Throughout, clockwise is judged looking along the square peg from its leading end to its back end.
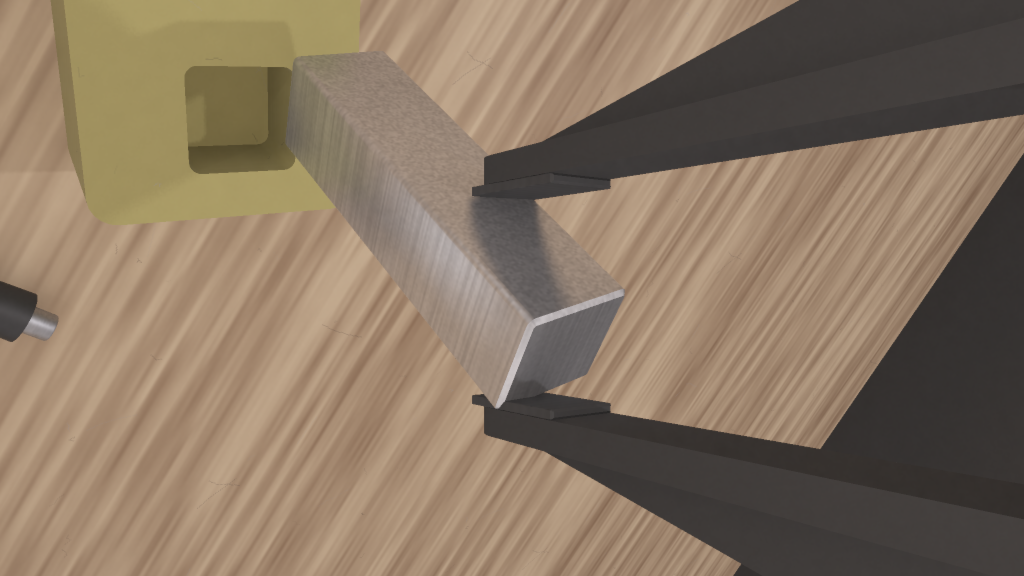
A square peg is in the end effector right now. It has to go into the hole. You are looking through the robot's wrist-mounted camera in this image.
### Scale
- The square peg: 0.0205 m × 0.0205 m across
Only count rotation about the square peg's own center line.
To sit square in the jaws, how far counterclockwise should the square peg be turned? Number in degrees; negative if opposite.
+18
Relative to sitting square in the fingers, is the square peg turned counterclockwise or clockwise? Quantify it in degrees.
18° clockwise
